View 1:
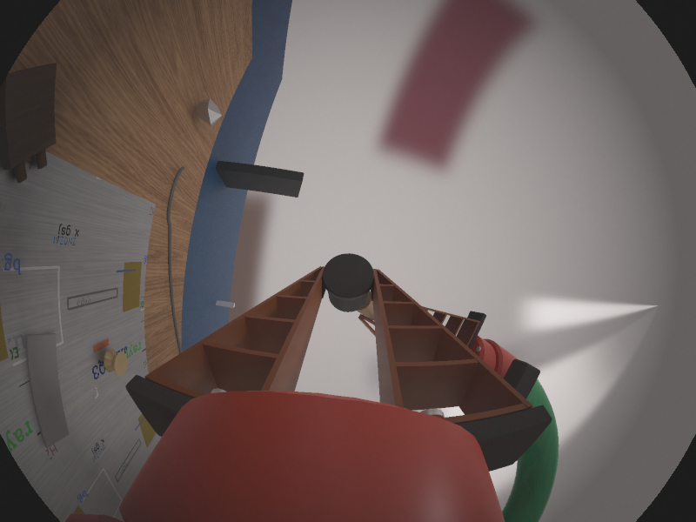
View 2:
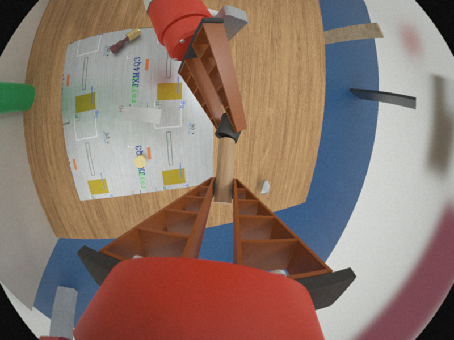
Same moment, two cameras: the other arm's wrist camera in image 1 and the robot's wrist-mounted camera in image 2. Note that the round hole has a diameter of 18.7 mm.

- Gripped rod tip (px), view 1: [359, 297]
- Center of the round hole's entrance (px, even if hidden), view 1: [348, 293]
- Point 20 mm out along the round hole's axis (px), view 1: [348, 306]
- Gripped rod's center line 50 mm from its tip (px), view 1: [372, 309]
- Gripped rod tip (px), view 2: [226, 141]
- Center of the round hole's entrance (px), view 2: [225, 138]
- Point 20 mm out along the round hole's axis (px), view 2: [218, 155]
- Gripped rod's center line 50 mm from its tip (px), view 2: [223, 191]
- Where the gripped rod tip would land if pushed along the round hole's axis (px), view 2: [228, 137]
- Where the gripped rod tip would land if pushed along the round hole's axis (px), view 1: [359, 294]
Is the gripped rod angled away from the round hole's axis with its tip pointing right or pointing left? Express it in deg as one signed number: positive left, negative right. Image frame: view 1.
14.9
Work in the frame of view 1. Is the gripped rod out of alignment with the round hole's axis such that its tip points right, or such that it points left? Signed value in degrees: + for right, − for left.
-14.9
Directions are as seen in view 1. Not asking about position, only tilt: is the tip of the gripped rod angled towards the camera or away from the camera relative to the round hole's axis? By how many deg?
Towards, 13.3 degrees
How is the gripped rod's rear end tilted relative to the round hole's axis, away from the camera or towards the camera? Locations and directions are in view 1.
Away
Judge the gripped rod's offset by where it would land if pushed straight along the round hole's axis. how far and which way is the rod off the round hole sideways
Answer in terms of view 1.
6.9 mm right
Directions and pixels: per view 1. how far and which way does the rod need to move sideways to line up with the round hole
6.9 mm left
